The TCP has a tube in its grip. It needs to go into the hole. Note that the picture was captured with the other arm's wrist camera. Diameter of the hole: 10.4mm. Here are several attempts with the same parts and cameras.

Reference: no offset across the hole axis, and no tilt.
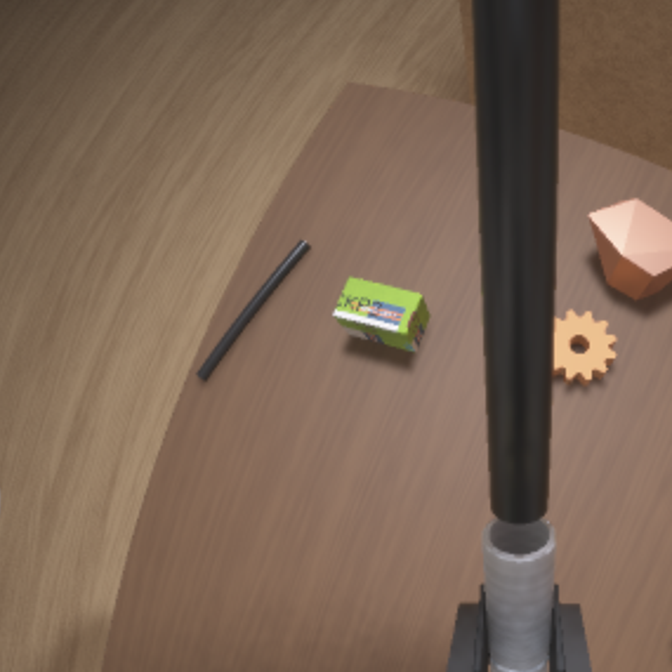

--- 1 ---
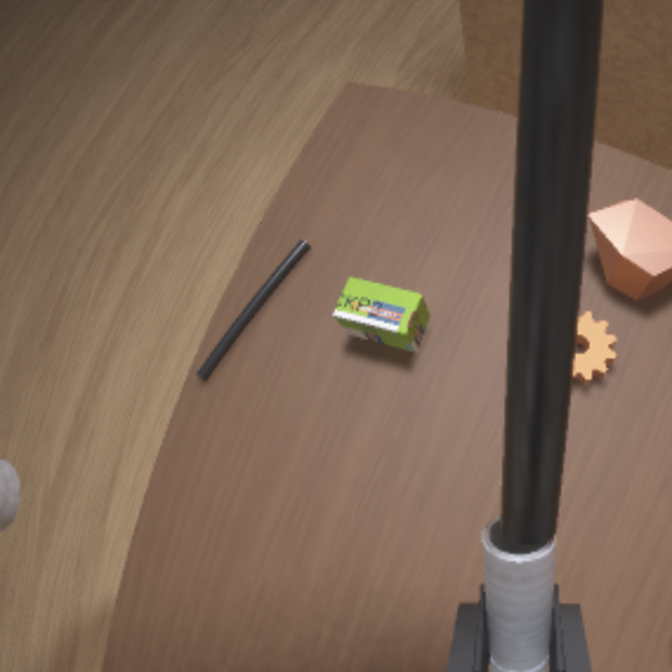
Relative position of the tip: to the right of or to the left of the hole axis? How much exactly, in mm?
Right, 2 mm
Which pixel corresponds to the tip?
(528, 527)
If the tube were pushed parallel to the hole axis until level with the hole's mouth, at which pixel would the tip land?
(528, 536)

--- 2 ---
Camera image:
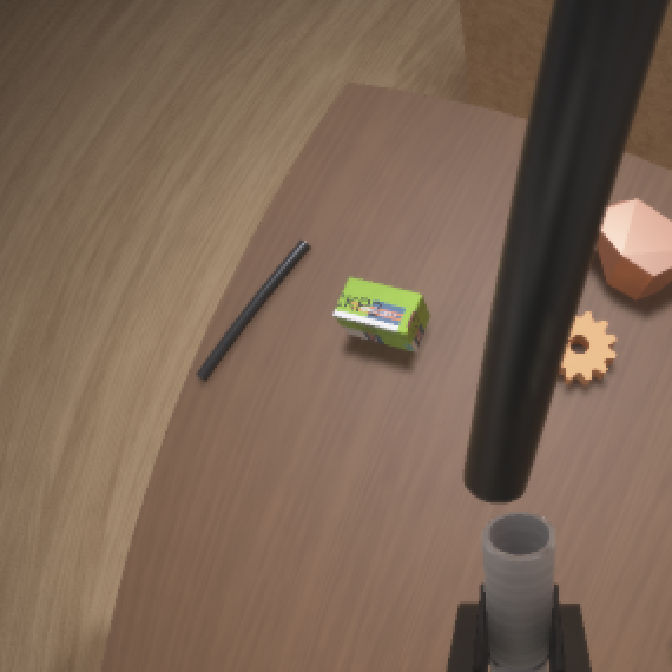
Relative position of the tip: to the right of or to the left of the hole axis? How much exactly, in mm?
Left, 4 mm
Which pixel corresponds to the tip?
(495, 479)
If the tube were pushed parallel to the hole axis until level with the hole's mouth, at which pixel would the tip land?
(498, 555)

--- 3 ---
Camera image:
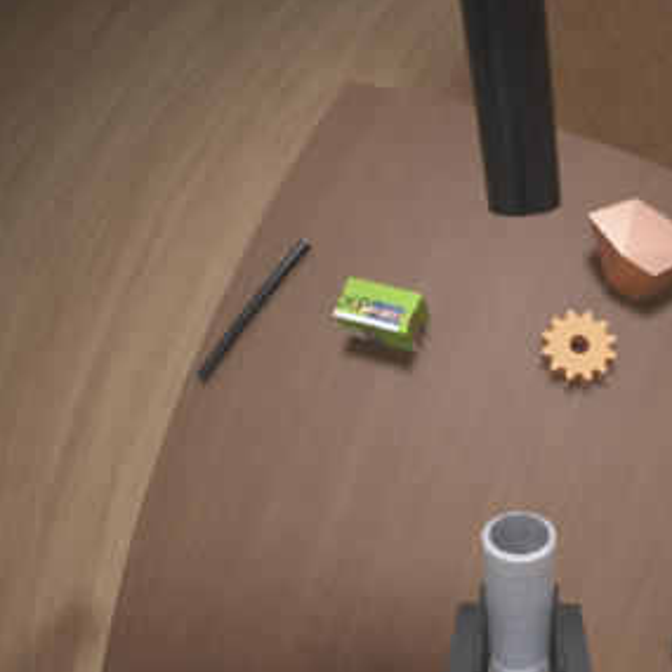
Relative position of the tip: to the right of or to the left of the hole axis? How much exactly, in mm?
Right, 1 mm
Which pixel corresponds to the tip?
(524, 205)
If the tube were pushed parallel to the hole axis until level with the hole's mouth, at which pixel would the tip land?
(524, 510)

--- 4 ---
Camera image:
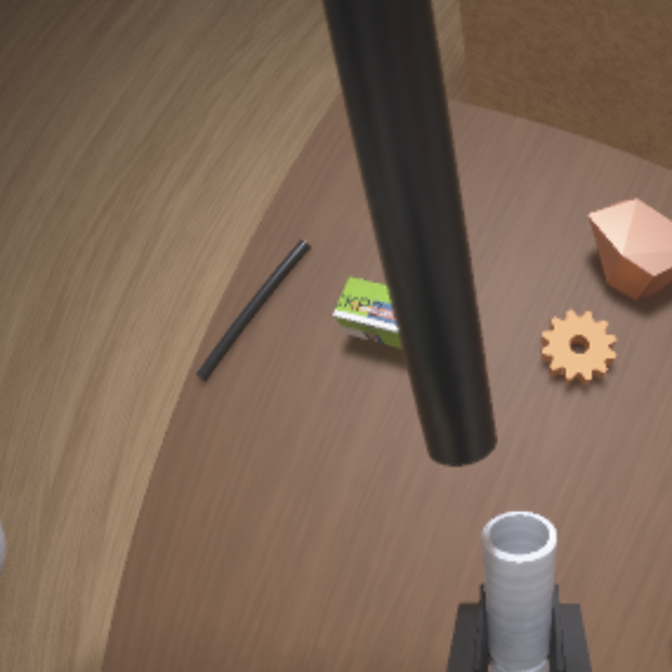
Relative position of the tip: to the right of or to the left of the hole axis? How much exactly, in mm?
Left, 8 mm
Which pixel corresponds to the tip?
(461, 443)
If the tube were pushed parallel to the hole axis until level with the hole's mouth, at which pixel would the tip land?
(471, 569)

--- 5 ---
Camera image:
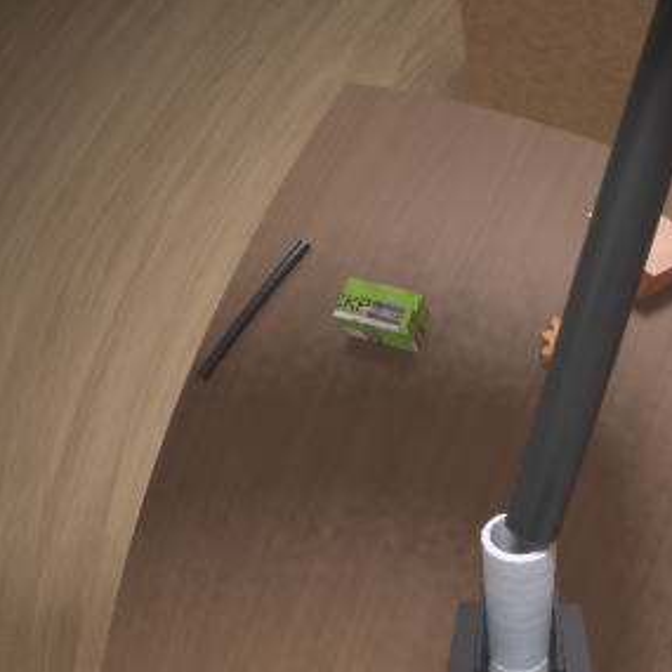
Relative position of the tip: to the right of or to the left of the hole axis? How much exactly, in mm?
Right, 2 mm
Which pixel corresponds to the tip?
(531, 528)
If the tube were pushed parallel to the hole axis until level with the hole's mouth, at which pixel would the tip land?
(531, 538)

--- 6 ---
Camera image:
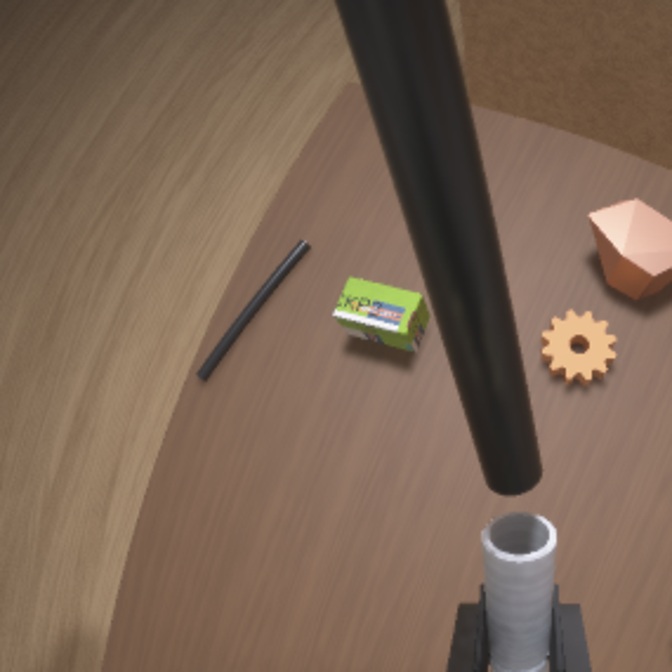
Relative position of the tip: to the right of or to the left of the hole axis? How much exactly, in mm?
Left, 1 mm
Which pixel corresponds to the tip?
(513, 473)
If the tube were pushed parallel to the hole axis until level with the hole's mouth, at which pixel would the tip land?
(513, 525)

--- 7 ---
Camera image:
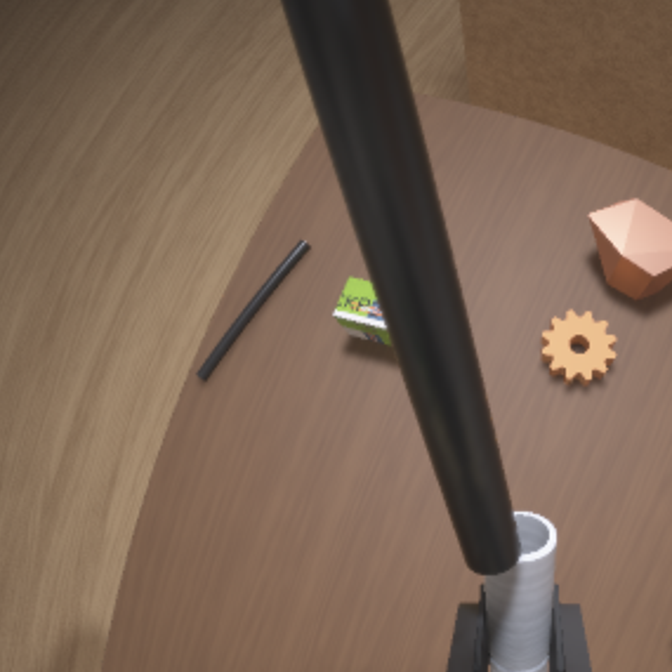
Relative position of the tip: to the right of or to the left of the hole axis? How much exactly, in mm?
Left, 4 mm
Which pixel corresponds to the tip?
(492, 552)
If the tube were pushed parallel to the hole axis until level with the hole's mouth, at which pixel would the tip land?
(493, 557)
